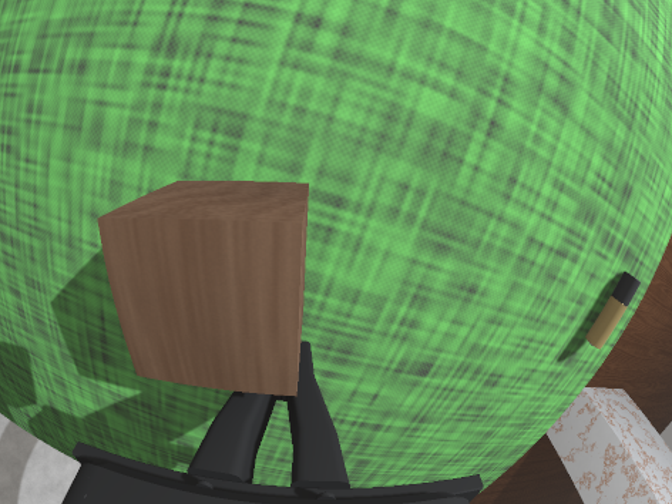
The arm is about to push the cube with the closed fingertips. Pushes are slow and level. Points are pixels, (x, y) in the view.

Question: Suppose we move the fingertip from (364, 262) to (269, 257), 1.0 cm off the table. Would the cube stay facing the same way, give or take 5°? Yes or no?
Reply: Yes
